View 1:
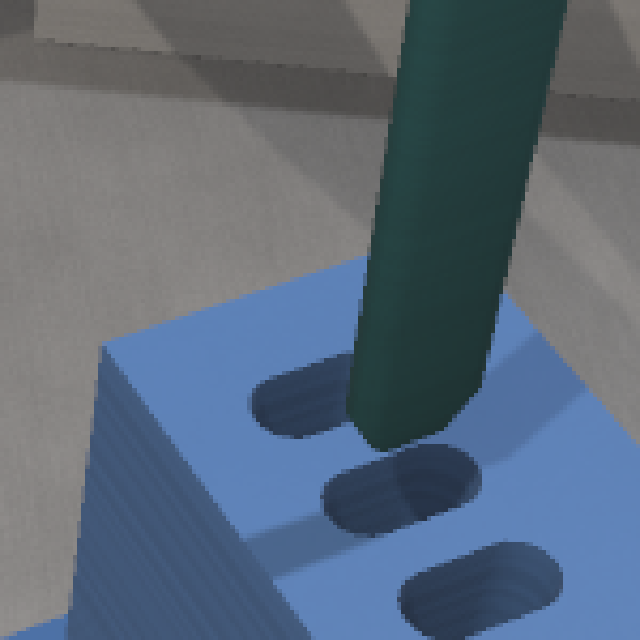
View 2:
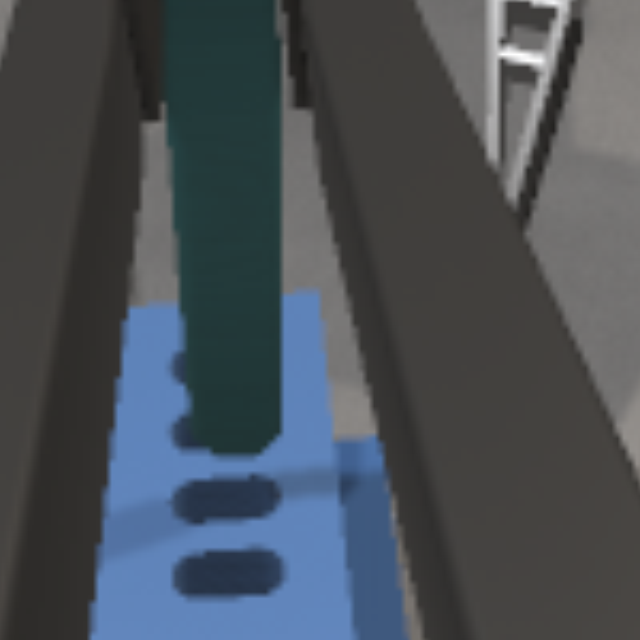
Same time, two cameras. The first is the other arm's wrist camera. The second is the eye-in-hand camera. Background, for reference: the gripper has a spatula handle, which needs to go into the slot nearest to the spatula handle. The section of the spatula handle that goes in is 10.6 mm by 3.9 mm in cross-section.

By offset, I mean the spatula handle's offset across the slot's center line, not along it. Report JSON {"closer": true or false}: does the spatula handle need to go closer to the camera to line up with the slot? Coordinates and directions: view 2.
{"closer": true}
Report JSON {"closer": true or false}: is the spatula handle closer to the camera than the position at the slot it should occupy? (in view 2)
{"closer": false}
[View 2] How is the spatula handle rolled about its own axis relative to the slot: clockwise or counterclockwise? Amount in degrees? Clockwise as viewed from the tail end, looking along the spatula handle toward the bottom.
clockwise, 2°
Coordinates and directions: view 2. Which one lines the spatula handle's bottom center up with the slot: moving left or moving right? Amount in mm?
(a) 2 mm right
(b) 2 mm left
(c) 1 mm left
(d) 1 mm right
b
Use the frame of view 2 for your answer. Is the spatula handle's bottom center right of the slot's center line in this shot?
yes
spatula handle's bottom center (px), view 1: (407, 430)
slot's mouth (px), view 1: (402, 488)
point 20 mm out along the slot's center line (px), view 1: (455, 298)
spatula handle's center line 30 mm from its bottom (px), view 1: (467, 115)
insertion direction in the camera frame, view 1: [-0.04, 0.62, 0.79]
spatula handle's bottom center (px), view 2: (237, 448)
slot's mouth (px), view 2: (225, 499)
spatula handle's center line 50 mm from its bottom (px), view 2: (224, 137)
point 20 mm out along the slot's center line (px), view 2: (206, 402)
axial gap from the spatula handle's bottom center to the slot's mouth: 9 mm
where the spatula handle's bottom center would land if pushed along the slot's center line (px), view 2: (244, 489)
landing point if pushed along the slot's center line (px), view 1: (385, 509)
